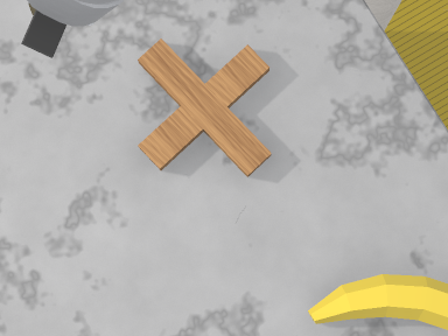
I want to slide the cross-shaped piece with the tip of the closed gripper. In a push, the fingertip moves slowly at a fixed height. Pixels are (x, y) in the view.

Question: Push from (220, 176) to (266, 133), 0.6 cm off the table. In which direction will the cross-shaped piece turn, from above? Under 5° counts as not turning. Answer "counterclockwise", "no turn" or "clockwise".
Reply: counterclockwise
